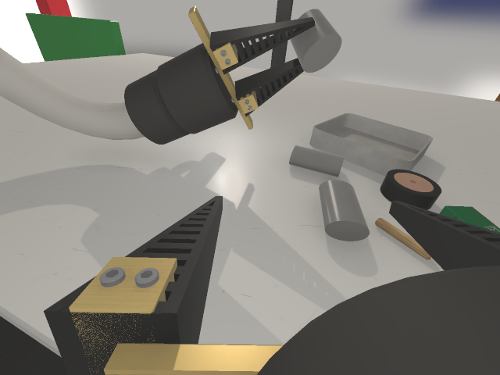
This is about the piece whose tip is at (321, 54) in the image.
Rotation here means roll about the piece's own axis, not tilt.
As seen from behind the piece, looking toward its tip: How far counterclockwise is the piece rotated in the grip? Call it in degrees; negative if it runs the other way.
-23
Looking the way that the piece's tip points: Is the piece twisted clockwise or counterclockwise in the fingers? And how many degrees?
Clockwise, 23°
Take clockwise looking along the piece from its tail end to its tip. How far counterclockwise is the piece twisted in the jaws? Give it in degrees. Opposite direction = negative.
-23
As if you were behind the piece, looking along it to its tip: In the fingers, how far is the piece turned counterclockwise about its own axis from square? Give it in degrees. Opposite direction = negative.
-23
